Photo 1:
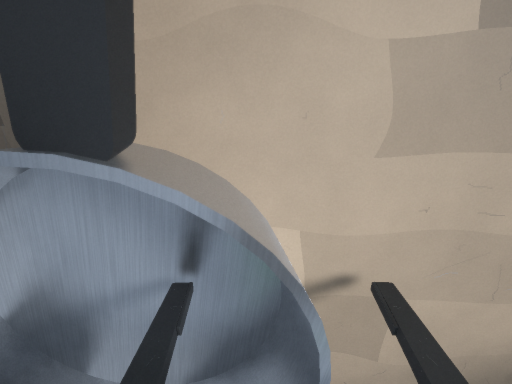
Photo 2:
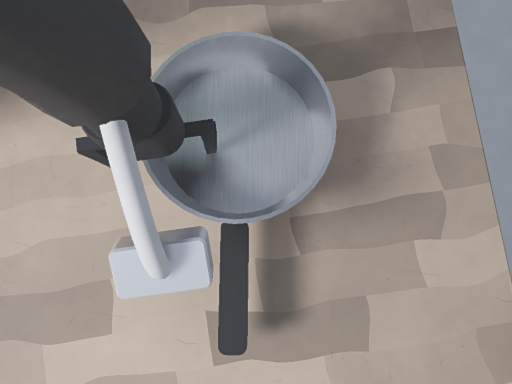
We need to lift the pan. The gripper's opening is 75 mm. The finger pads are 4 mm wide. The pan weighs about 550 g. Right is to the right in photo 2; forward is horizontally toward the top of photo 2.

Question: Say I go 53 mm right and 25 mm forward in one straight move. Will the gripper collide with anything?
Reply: Yes.
